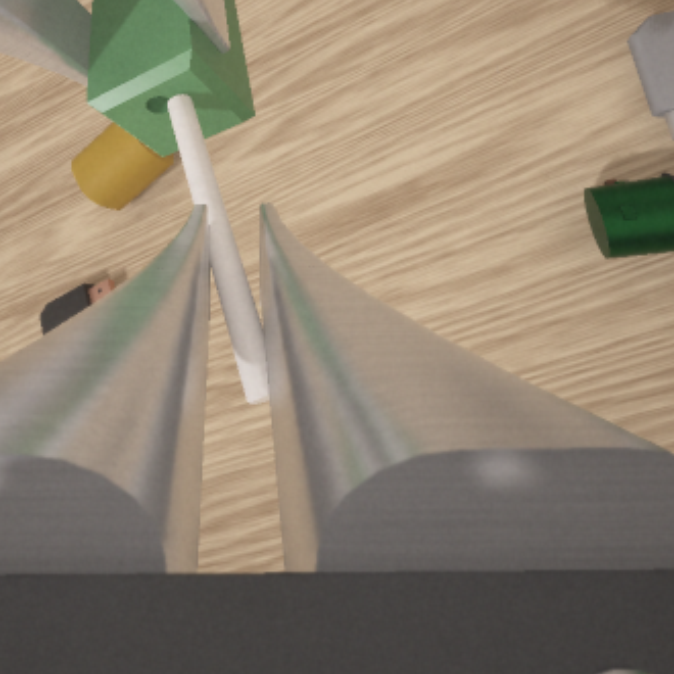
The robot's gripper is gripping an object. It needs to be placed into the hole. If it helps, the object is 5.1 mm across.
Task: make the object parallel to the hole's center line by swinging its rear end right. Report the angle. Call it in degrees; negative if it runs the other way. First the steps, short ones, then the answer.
Leading end at (179, 101)
50 mm back along its center line: (252, 355)
If it were straight, that would be at (198, 368)
The difference has a component of 54.0 px right
At about 6.89 px/mm, that's 54.0 / 6.89 = 7.8 mm
Its rear end leans asin(7.8 / 50) = 9° that way, so its leading end points left
=> -9

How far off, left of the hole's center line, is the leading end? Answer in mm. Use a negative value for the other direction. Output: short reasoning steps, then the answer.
Leading end at (179, 101), hole at (159, 105)
Gap along the axis ≈ 0.5 mm
Pushed straight in, it lands at (179, 99)
Its miss has a component of 20.0 px right
Scale that way ≈ 4.97 px/mm
Offset = 20.0 / 4.97 = 4.0 mm
=> -4.0

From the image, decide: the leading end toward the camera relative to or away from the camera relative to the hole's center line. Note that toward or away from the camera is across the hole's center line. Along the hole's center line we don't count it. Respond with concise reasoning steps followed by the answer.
Leading end at (179, 101), hole at (159, 105)
Gap along the axis ≈ 0.5 mm
Pushed straight in, it lands at (179, 99)
Its miss has a component of 4.4 px toward the camera
Scale that way ≈ 3.14 px/mm
Offset = 4.4 / 3.14 = 1.4 mm
=> Toward
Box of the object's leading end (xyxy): [169, 94, 189, 108]
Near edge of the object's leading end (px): (178, 94)
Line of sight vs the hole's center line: 51 degrees
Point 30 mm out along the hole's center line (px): (165, 242)
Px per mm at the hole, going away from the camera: 3.1
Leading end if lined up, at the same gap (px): (159, 107)
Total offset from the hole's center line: 4.3 mm
